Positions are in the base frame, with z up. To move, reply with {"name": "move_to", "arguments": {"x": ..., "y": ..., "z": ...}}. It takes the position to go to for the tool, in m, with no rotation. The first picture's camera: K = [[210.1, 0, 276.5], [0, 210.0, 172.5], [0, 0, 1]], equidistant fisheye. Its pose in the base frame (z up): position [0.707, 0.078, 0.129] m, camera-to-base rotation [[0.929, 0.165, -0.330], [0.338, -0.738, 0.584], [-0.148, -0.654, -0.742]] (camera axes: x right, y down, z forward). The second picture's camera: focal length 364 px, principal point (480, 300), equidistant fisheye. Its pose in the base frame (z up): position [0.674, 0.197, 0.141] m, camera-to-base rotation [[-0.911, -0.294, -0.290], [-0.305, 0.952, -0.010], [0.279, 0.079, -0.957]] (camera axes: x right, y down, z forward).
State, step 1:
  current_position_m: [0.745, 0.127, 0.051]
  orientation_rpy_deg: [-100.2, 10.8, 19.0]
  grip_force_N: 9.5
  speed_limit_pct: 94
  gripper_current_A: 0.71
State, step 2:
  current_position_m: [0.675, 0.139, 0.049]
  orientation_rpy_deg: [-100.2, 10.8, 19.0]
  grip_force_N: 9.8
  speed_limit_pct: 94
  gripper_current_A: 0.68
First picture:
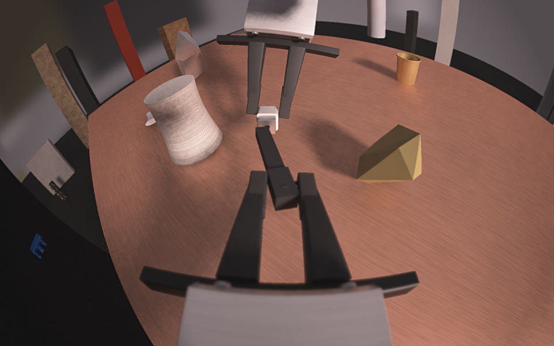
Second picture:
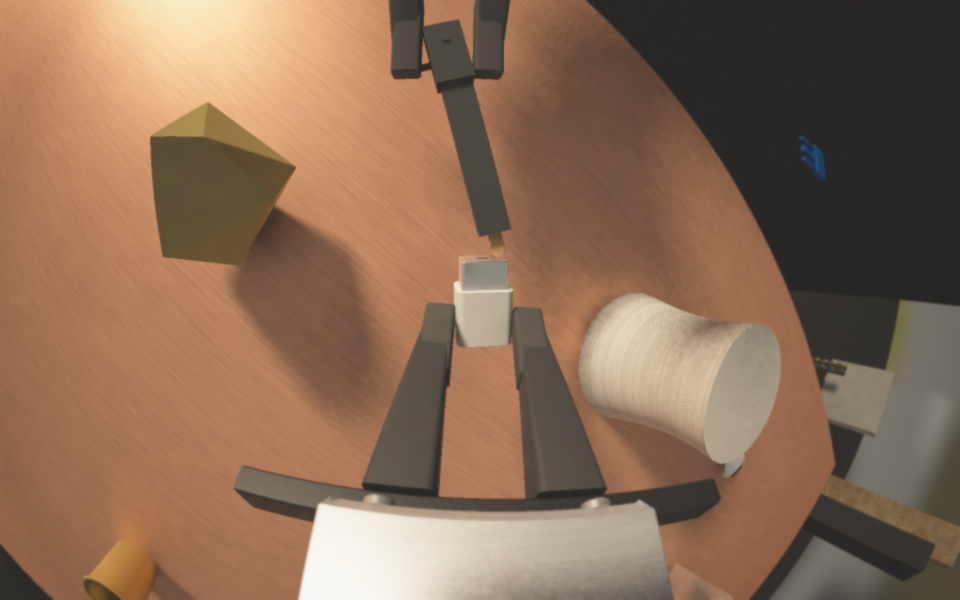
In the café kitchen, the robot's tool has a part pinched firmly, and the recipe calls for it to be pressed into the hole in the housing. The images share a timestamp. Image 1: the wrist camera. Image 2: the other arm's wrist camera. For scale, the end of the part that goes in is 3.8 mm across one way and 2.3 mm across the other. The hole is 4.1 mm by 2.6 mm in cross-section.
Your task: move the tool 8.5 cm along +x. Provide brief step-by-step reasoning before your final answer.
Now at [0.675, 0.139, 0.049]
Move by [0.085, 0.000, 0.000]
x: 0.675 + 0.085 = 0.760
y: 0.139 + 0.000 = 0.139
z: 0.049 + 0.000 = 0.049
=> {"name": "move_to", "arguments": {"x": 0.760, "y": 0.139, "z": 0.049}}
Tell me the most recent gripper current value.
0.68 A
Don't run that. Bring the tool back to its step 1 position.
{"name": "move_to", "arguments": {"x": 0.745, "y": 0.127, "z": 0.051}}
